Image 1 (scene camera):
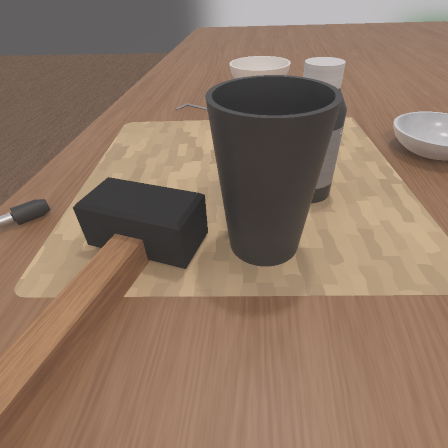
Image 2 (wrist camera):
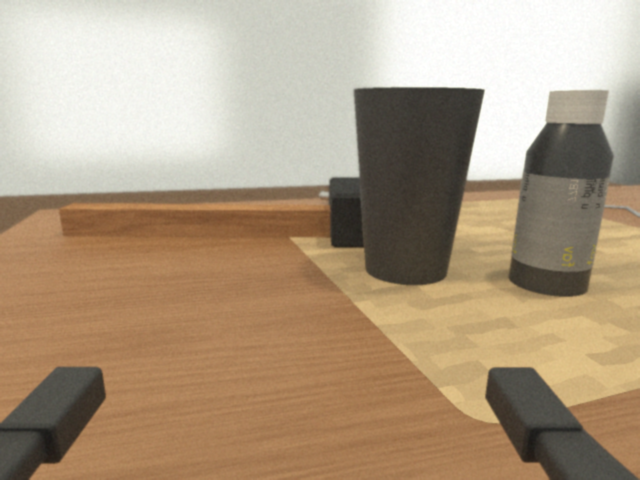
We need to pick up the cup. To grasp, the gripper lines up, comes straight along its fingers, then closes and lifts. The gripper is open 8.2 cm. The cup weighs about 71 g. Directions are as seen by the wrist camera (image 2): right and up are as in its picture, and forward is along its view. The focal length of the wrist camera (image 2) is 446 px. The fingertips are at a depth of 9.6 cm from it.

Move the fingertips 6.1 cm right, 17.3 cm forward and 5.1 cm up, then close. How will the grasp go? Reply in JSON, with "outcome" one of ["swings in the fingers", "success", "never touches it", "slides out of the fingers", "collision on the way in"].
{"outcome": "success"}
